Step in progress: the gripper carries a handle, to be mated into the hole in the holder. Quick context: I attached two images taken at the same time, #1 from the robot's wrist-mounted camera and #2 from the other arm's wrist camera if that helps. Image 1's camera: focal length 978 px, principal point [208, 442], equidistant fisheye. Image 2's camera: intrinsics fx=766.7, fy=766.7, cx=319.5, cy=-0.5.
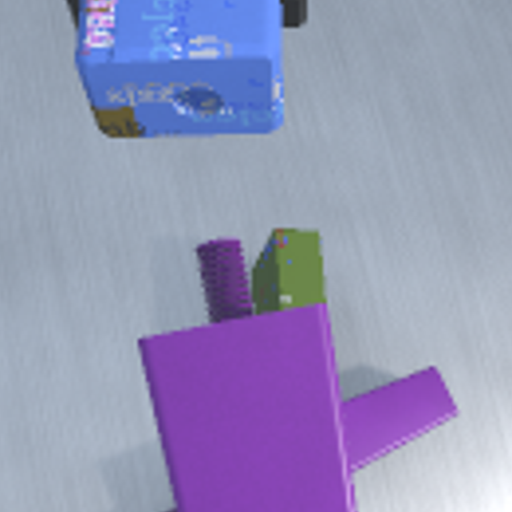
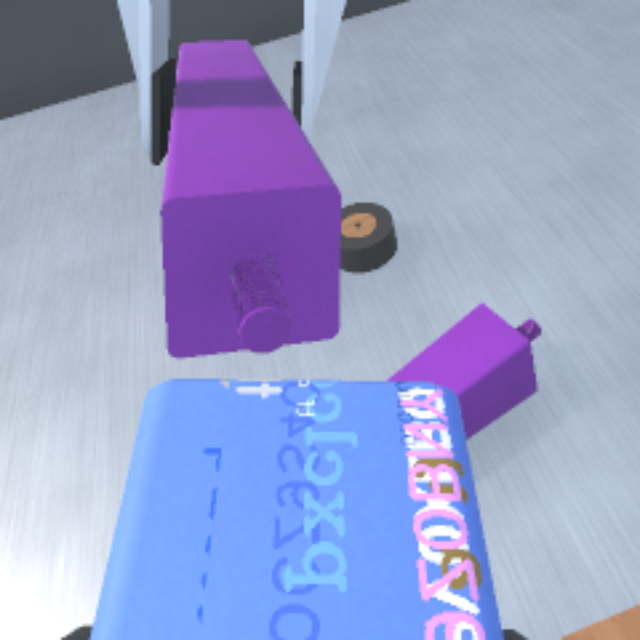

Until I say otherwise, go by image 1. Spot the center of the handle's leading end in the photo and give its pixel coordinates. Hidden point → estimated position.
[217, 244]

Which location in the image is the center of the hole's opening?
[198, 102]

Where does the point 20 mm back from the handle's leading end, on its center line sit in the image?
[240, 361]

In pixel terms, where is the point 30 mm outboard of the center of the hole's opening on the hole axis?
[194, 262]

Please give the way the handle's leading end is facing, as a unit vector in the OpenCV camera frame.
[-0.18, -0.98, 0.05]

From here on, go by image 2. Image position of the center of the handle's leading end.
[265, 331]

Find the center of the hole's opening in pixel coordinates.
[280, 459]

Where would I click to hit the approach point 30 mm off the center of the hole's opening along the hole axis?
[289, 267]

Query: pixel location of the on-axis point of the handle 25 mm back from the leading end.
[248, 241]

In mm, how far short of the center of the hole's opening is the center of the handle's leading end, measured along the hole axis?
23.9 mm

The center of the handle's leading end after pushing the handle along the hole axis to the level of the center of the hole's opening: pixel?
[253, 495]

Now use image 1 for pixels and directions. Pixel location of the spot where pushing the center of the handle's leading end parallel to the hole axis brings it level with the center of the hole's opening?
[219, 122]

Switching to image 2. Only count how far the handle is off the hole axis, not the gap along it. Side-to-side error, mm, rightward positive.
-2.9 mm

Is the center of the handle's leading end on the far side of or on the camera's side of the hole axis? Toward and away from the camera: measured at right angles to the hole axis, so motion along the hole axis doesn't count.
far side

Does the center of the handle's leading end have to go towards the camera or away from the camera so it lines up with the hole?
towards

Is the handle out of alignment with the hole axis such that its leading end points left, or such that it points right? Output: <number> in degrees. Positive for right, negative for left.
10

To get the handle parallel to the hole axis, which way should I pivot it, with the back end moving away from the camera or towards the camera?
towards
